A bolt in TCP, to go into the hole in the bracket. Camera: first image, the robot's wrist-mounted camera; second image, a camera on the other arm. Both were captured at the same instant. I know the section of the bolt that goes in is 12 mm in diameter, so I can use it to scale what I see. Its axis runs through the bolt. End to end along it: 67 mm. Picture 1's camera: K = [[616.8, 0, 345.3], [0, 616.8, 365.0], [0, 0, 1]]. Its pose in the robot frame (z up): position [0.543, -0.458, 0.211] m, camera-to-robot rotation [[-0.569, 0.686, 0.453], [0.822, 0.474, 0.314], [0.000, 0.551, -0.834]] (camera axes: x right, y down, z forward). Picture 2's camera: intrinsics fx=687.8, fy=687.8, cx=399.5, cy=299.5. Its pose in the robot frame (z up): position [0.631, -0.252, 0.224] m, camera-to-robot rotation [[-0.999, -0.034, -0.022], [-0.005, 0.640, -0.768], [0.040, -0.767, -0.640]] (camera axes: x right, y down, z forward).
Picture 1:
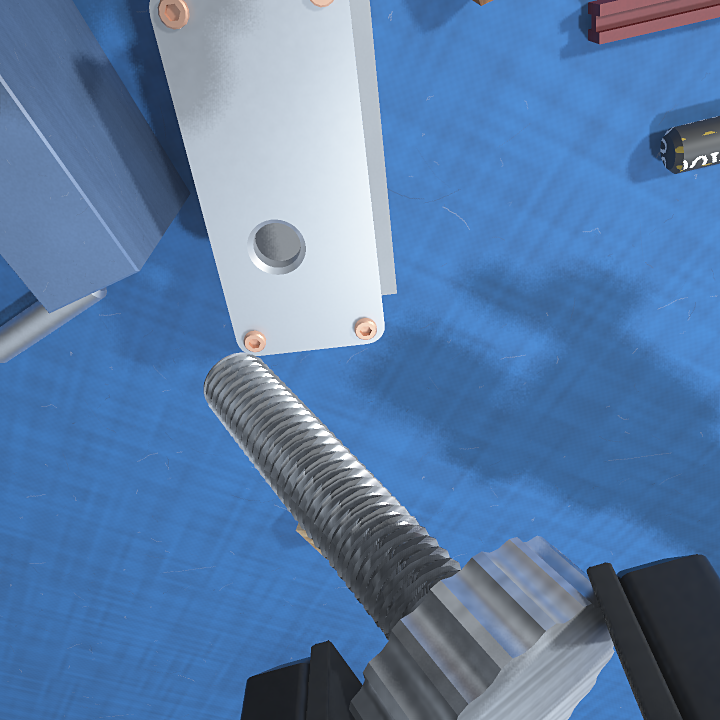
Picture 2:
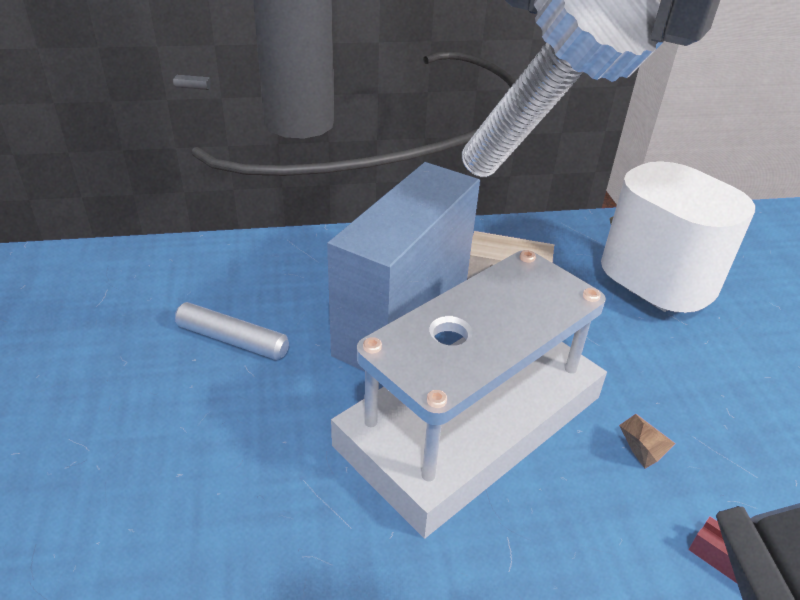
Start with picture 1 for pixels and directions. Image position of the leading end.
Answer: [234, 381]
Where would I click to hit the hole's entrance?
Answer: [276, 247]
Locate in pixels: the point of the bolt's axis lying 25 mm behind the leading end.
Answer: [307, 465]
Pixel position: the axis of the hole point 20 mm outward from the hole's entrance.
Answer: [268, 280]
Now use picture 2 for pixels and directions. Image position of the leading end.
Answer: [478, 160]
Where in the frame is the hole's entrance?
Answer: [450, 330]
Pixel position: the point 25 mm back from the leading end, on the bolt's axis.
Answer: [519, 112]
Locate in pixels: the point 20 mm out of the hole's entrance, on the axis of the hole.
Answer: [456, 287]
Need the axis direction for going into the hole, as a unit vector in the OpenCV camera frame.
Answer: [-0.04, 0.77, 0.64]
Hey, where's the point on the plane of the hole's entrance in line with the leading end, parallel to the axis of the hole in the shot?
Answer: [457, 326]
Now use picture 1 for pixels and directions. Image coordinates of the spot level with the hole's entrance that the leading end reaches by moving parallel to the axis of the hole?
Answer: [272, 234]
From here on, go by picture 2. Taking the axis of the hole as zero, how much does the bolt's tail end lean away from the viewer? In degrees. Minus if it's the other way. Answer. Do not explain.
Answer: -26
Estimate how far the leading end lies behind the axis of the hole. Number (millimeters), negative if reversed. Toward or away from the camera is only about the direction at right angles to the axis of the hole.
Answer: 3
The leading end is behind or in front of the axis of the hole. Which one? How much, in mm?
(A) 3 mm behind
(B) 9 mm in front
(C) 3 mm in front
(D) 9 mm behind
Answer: A
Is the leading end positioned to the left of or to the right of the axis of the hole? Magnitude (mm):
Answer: 2 mm right
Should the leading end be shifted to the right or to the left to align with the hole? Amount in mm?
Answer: 2 mm left
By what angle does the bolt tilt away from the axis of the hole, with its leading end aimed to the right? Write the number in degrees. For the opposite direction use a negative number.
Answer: -21
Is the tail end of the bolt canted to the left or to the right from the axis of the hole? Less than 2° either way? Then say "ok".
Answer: right
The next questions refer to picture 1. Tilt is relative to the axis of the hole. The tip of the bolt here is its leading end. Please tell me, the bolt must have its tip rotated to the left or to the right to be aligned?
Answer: To the right.
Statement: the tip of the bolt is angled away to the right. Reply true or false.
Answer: false
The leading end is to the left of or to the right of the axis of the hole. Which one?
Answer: left
